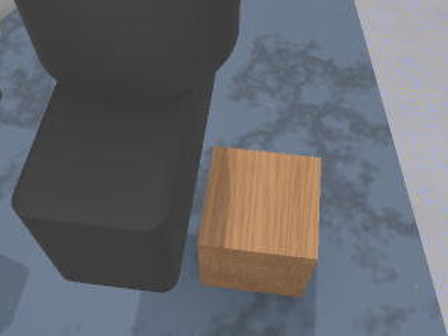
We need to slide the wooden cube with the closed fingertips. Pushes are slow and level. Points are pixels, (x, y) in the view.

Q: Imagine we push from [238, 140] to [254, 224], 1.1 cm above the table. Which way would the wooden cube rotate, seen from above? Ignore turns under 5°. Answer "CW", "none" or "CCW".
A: none
